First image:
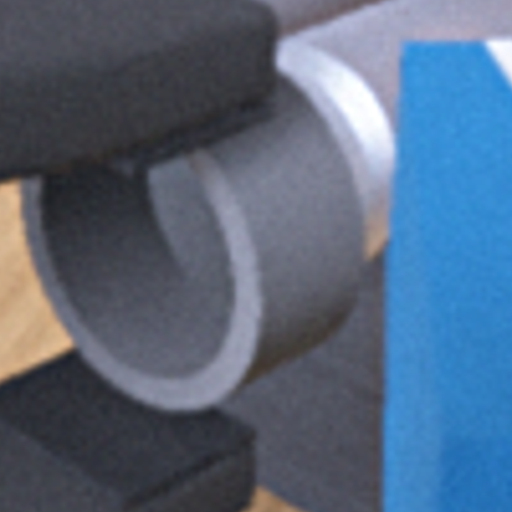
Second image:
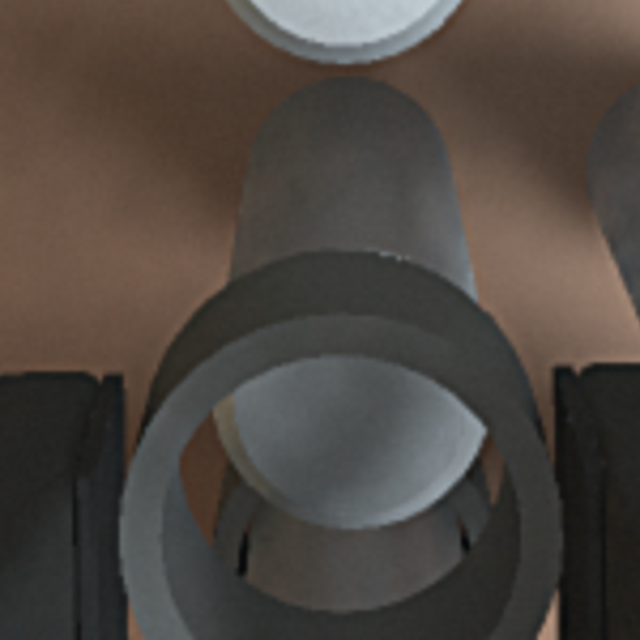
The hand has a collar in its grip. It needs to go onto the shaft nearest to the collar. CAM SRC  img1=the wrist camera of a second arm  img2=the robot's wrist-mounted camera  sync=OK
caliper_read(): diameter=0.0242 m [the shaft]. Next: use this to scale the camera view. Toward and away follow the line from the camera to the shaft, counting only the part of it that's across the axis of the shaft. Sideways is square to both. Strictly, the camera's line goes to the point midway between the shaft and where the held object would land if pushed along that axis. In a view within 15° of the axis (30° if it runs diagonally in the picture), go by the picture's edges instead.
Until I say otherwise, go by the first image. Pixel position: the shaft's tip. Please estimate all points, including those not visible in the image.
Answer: (294, 164)
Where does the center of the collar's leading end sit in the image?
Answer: (241, 200)
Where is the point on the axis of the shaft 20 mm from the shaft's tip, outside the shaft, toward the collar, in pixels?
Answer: (151, 227)
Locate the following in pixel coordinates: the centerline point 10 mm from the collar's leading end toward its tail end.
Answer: (168, 232)
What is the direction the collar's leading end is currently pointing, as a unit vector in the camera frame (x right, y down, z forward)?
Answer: [0.72, -0.23, 0.66]
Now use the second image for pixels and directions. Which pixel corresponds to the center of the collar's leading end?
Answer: (341, 448)
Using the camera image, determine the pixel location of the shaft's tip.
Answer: (351, 397)
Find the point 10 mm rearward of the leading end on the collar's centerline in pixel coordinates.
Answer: (341, 506)
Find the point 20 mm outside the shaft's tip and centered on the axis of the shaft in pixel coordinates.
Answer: (353, 506)
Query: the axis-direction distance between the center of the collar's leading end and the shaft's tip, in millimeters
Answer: 8 mm
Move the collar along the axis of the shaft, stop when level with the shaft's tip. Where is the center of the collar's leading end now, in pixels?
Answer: (341, 406)
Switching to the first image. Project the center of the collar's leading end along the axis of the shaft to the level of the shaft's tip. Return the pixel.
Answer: (298, 174)
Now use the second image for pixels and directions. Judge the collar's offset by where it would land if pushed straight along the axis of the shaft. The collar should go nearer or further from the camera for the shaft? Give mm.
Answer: Nearer, 1 mm.
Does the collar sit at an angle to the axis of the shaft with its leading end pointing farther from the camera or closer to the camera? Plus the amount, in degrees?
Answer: 0.0°
